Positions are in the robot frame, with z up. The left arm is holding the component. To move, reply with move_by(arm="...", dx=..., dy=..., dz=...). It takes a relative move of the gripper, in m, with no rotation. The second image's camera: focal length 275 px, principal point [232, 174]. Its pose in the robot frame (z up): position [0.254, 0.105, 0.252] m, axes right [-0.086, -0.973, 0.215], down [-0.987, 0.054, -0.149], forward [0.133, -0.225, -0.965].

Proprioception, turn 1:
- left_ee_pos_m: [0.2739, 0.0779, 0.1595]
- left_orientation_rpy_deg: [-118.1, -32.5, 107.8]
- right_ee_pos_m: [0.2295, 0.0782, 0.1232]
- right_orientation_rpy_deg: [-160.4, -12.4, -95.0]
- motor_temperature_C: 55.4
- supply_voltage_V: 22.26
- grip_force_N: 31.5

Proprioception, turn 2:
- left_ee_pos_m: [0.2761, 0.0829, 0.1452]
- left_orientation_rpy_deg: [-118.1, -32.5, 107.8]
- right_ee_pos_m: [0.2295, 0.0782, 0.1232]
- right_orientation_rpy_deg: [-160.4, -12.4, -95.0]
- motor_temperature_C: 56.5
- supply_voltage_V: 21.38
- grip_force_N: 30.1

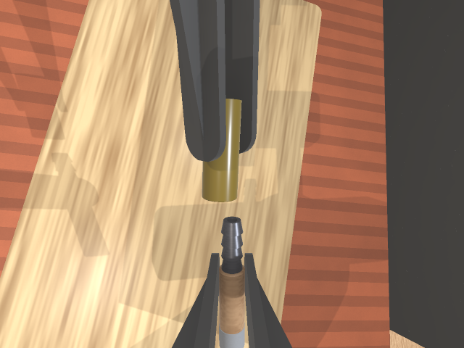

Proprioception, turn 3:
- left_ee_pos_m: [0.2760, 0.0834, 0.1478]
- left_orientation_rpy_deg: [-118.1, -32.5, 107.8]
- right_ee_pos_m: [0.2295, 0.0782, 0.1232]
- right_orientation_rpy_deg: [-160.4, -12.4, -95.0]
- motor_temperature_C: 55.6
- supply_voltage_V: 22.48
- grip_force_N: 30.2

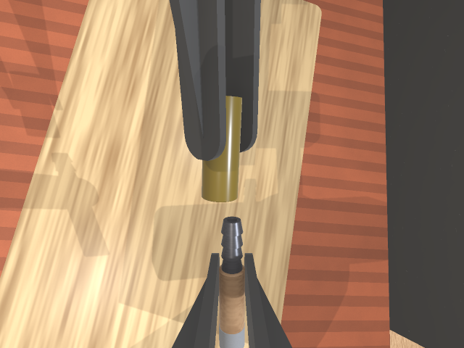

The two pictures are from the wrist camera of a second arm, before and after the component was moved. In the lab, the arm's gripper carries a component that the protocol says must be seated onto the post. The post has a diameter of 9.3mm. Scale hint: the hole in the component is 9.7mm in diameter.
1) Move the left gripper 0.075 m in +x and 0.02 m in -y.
move_by(arm="left", dx=0.0750, dy=-0.0200, dz=0.0000)
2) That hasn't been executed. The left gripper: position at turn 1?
[0.2739, 0.0779, 0.1595]
